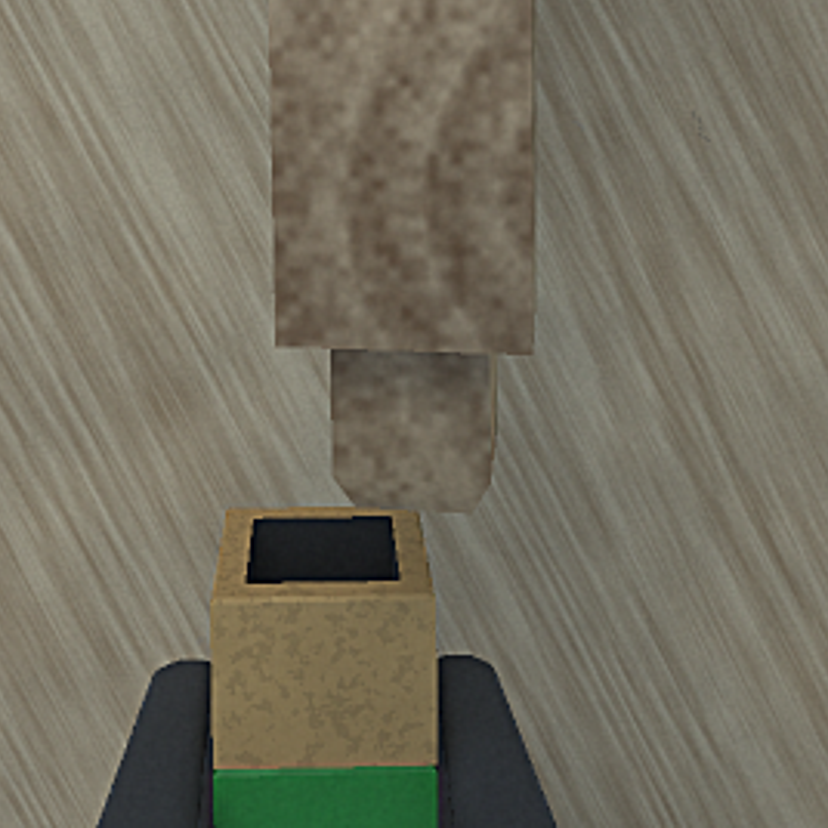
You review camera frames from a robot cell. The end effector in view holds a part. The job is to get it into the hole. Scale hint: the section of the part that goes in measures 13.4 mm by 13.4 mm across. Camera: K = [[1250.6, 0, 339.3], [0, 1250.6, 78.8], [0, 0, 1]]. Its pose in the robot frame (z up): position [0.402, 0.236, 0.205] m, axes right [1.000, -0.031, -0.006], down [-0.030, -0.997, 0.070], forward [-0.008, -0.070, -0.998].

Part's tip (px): (419, 487)
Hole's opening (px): (322, 547)
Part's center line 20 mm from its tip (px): (416, 268)
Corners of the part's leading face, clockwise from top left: (372, 463), (478, 468), (471, 514), (355, 507)
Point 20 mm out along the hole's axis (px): (320, 360)
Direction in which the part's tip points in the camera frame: [0.02, 1.00, 0.08]
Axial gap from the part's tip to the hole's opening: 13.5 mm
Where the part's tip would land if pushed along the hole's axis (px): (420, 632)
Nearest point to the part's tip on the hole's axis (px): (321, 421)
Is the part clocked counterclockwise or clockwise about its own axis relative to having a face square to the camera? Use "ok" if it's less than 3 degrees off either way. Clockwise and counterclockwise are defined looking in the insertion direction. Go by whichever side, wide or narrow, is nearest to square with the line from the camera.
Clockwise
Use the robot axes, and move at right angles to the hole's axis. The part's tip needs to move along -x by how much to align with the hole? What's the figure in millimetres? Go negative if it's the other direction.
9.2
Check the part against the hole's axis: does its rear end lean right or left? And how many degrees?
0 degrees
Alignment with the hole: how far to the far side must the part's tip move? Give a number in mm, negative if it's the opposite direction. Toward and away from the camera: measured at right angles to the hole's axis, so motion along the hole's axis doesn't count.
17.3
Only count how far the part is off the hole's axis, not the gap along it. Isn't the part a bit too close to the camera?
Yes
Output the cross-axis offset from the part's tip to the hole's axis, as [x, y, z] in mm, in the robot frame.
[-9.2, 0.2, -17.4]
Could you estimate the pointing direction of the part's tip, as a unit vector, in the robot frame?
[-0.01, -1.00, -0.01]
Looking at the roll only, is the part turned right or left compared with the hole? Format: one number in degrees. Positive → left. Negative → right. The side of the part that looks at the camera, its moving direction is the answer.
11
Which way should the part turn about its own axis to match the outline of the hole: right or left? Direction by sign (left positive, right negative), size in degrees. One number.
-11
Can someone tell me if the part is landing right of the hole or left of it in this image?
It's landing right of it.
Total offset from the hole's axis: 19.7 mm
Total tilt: 0 degrees
